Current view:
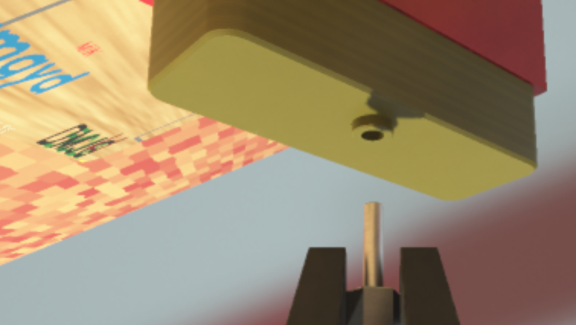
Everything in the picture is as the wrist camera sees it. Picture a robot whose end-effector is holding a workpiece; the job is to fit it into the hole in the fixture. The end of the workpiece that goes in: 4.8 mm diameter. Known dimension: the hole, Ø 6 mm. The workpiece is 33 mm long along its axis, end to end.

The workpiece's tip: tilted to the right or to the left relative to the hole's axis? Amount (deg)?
0°

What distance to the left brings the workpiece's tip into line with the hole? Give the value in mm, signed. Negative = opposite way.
0.2

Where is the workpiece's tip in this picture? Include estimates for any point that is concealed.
(373, 204)

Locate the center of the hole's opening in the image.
(372, 135)

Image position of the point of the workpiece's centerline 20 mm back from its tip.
(373, 282)

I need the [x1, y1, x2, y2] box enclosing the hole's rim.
[360, 130, 384, 140]

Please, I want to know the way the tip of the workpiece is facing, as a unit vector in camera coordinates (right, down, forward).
[0.00, -0.97, 0.24]

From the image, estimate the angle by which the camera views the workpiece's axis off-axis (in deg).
69

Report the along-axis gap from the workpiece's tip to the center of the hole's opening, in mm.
18.5

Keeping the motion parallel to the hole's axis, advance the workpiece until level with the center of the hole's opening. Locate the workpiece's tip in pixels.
(373, 135)
